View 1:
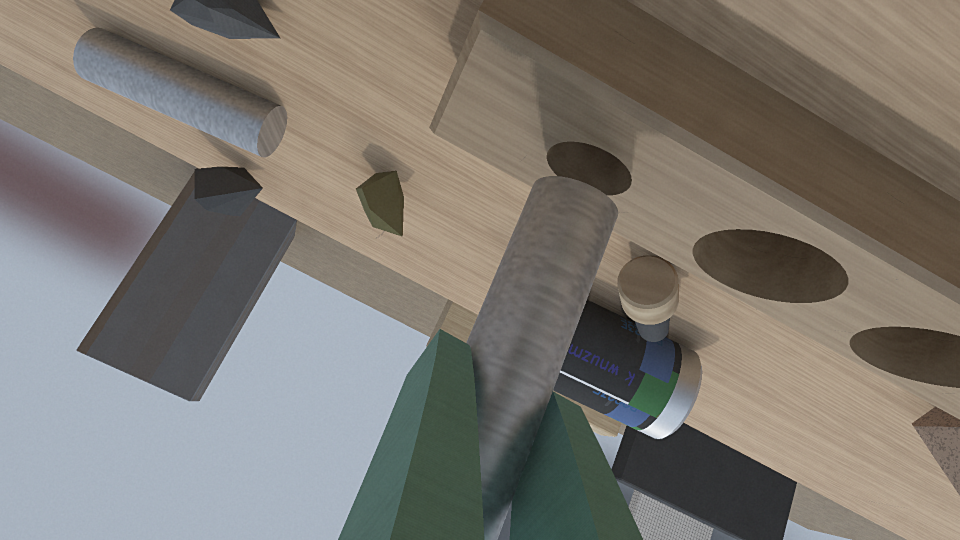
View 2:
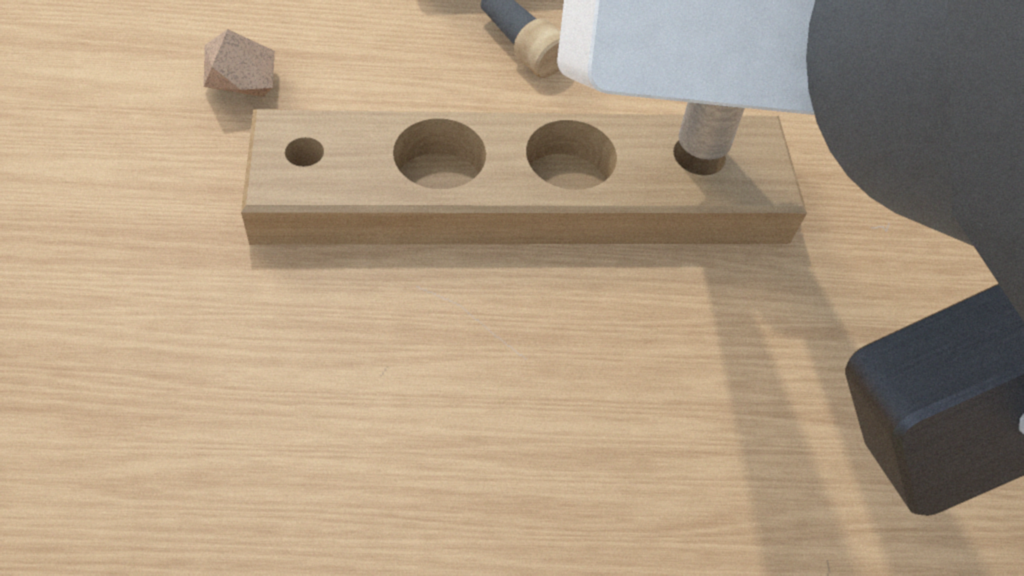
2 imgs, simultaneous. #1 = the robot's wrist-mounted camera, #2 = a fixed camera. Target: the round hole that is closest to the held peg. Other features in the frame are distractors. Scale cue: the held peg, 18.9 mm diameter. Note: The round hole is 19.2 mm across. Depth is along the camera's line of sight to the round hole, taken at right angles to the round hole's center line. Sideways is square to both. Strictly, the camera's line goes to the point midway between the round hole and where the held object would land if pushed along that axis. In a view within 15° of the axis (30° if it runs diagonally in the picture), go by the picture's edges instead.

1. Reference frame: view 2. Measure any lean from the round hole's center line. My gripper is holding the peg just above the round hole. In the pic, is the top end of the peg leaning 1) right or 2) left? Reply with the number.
2
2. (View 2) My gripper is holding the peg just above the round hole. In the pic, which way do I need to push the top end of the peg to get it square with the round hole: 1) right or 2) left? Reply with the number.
1
